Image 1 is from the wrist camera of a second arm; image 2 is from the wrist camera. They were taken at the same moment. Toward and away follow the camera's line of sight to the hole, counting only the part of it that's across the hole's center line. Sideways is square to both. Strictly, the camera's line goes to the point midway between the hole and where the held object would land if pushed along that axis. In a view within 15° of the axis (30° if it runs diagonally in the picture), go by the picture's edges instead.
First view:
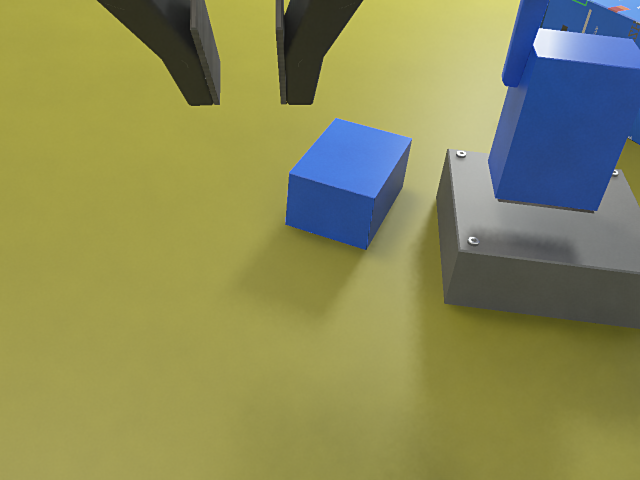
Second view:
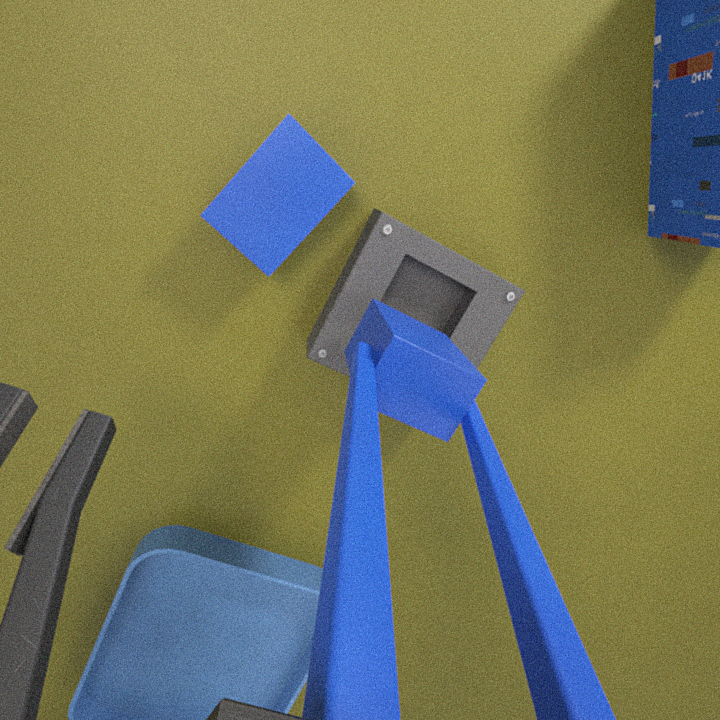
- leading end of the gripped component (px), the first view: (539, 185)
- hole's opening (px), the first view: (540, 188)
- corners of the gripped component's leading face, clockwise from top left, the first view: (487, 161), (581, 173), (596, 211), (494, 198)
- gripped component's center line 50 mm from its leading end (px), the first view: (583, 59)
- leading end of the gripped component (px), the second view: (395, 342)
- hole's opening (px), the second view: (427, 300)
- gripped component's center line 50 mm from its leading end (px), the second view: (419, 386)
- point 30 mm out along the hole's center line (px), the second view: (444, 316)
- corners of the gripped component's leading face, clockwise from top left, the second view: (372, 297), (445, 334), (416, 384), (344, 351)
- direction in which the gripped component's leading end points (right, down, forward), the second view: [-0.11, -0.33, 0.94]
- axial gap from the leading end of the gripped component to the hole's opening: 14.2 mm
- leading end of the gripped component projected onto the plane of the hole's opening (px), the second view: (390, 333)
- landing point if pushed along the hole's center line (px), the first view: (529, 216)

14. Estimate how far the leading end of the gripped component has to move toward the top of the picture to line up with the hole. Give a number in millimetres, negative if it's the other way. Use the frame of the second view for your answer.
15.3

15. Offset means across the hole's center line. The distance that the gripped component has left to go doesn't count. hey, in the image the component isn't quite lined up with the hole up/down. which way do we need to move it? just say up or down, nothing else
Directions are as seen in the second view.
up

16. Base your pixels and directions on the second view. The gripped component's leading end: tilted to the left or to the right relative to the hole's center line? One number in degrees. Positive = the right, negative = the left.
0

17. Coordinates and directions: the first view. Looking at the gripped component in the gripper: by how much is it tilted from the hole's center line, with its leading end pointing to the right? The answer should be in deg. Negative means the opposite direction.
0

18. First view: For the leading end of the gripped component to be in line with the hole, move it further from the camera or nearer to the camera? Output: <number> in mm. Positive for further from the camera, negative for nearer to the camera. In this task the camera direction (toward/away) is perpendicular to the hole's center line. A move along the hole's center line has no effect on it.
22.7

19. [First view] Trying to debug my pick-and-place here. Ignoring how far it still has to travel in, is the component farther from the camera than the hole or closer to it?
Closer
